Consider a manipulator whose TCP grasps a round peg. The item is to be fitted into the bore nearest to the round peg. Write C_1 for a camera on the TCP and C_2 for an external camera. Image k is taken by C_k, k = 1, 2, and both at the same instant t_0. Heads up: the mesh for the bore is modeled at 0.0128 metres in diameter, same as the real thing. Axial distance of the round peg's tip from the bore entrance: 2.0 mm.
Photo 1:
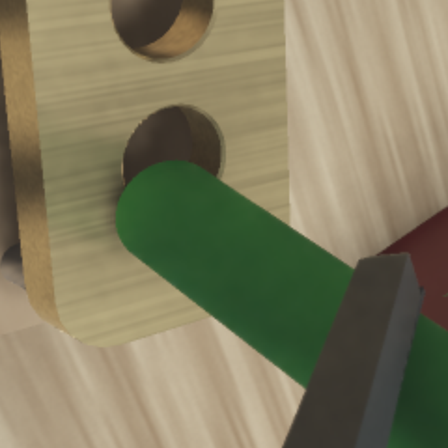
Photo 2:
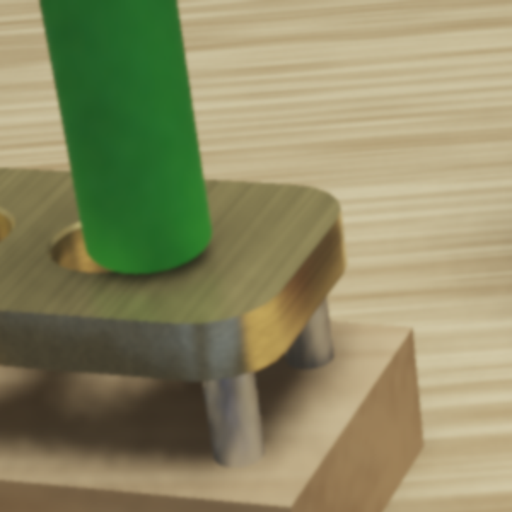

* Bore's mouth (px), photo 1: (175, 162)
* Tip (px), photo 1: (168, 211)
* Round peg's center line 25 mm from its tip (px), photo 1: (283, 294)
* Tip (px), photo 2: (148, 237)
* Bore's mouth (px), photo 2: (115, 241)
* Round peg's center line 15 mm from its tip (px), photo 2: (125, 101)
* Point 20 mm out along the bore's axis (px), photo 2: (84, 49)
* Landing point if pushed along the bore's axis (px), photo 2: (151, 256)
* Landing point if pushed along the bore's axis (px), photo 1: (158, 207)

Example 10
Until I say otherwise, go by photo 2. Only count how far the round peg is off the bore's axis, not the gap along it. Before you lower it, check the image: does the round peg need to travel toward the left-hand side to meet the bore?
Yes

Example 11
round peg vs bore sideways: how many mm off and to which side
3.3 mm, right

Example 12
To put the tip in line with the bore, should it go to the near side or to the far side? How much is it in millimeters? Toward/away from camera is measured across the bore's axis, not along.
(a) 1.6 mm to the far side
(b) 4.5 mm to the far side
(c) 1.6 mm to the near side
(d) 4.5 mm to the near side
b

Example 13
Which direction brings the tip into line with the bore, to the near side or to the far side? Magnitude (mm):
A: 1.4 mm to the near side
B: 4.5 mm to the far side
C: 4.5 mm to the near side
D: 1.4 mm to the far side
B

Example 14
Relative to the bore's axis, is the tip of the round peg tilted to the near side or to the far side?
Far side

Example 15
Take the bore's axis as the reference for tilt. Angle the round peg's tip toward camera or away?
toward
